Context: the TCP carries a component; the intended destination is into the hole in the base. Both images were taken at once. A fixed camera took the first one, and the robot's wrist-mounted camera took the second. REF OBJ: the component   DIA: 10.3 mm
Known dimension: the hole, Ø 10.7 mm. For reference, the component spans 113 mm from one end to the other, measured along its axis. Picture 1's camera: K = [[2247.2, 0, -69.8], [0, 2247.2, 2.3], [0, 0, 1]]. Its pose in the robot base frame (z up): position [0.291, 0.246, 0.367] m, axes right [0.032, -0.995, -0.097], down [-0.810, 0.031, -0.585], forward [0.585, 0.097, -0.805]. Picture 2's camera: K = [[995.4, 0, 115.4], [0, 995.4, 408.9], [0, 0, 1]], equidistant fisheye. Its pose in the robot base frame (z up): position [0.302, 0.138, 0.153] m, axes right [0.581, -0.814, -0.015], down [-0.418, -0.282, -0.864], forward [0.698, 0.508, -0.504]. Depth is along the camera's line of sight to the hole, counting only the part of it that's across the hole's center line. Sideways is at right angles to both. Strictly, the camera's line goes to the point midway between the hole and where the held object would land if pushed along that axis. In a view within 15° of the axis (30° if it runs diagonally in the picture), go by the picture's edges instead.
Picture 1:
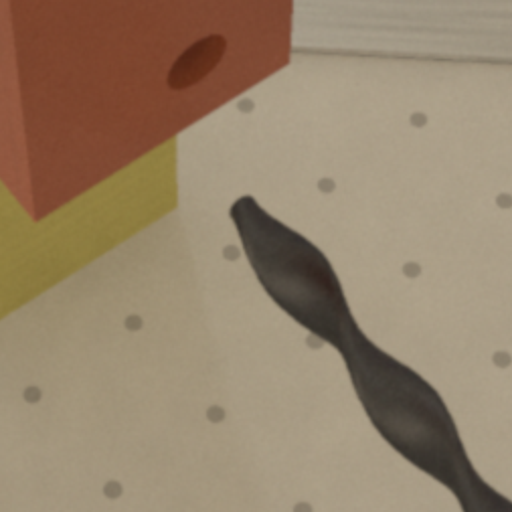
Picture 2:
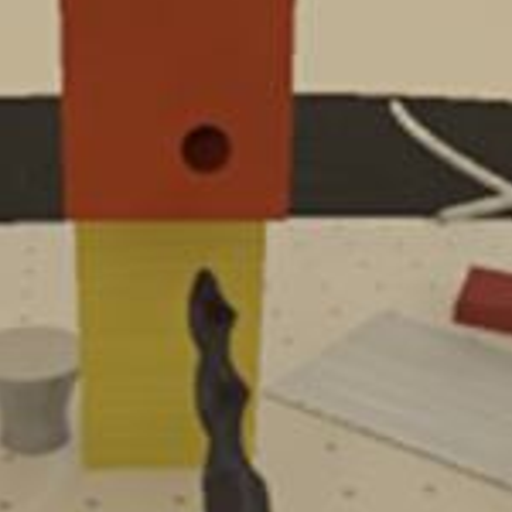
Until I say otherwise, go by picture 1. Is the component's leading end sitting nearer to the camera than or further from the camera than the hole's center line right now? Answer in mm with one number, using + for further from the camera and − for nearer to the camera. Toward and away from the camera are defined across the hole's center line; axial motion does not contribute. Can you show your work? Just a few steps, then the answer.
Picture 1: leading end at (242, 208), hole at (196, 62)
Picture 2: leading end at (209, 288), hole at (206, 149)
Let g be the gap along the axis, d the offset away from picture 1's camera, and s the offset to the right in picture 1
s ≈ -9.4 mm
In picture 1 it looks 20.8 mm out along the axis: 0.89 g + 0.45 d + 0.01 s = 20.8
In picture 2 it looks 27.7 mm out along the axis: 0.27 g + 0.96 d - 0.09 s = 27.7
Solving: g = 10.9 mm, d = 24.9 mm
Answer: 24.9
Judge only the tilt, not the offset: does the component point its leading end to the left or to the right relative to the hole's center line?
Right
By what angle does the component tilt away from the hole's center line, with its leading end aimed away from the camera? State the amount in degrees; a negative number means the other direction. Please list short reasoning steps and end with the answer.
If it were straight, the component would be seen about 67° from end-on
It's seen about 73° from end-on
Its rear end leans 73 - 67 = 6° further from the camera, so its leading end points nearer to the camera
Answer: -6
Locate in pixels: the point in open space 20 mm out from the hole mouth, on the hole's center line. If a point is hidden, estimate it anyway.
(284, 157)
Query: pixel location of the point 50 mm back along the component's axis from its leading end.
(458, 474)
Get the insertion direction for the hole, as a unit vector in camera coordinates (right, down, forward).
[-0.54, -0.65, 0.54]
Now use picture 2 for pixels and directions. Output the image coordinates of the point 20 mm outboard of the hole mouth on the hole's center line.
(214, 177)
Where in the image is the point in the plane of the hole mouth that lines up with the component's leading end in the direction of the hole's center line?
(205, 268)
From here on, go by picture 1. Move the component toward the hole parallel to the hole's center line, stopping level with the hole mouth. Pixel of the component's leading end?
(199, 159)
